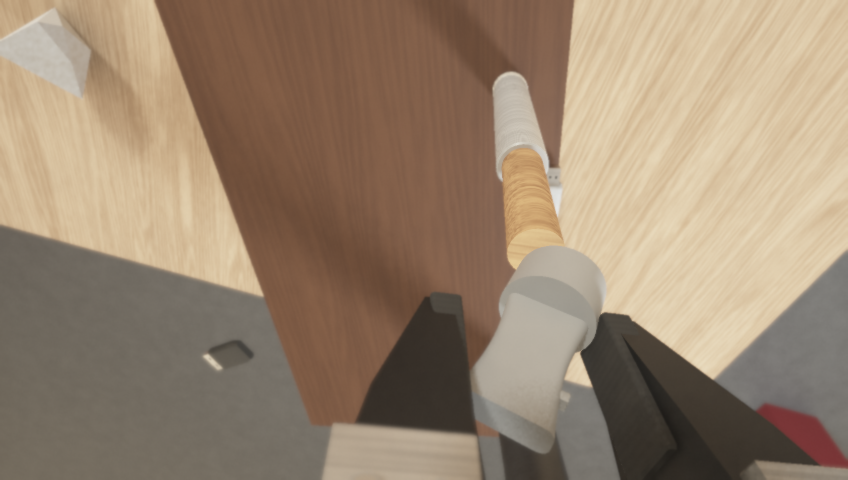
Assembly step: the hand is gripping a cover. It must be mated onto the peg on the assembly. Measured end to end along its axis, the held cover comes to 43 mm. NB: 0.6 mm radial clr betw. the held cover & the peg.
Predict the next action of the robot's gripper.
Tilt the cover's tail end 20 deg right and 9 deg away from the camera, pivoting on its leading end. Shift the cover 4.3 mm left and 2.4 mm toward the camera. Then push it straight on.
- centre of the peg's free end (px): [536, 252]
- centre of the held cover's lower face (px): [560, 283]
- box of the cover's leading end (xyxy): [517, 245, 606, 319]
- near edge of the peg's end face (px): [531, 229]
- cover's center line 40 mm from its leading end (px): [505, 406]
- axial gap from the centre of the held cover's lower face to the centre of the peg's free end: 11.0 mm
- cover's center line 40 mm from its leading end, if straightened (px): [593, 435]
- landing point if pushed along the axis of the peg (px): [554, 257]
